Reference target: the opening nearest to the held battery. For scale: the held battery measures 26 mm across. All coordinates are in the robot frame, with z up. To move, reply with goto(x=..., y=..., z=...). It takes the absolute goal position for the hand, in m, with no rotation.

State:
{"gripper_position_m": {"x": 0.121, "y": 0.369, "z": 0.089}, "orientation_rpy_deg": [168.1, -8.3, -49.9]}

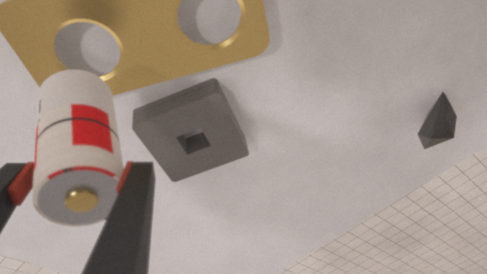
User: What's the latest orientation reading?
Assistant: [168.1, -8.3, -49.9]
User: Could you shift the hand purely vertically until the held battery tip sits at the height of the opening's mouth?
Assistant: goto(x=0.121, y=0.369, z=0.054)
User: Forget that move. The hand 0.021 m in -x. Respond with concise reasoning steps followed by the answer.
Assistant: Now at {"x": 0.121, "y": 0.369, "z": 0.089}
Move by {"x": -0.021, "y": 0.000, "z": 0.000}
x: 0.121 - 0.021 = 0.100
y: 0.369 + 0.000 = 0.369
z: 0.089 + 0.000 = 0.089
Final answer: goto(x=0.100, y=0.369, z=0.089)
